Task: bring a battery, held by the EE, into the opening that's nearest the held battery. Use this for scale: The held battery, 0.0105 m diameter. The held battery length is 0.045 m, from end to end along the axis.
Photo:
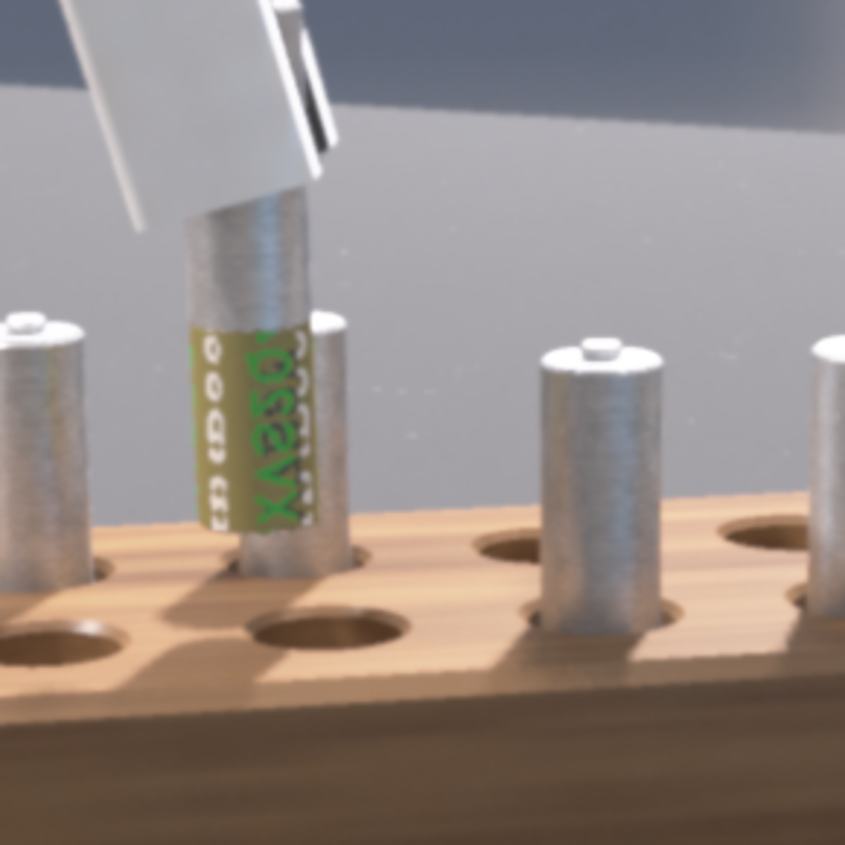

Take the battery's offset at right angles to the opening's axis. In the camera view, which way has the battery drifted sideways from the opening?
To the left
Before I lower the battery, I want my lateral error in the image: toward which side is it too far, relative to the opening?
The left.
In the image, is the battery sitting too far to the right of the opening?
No
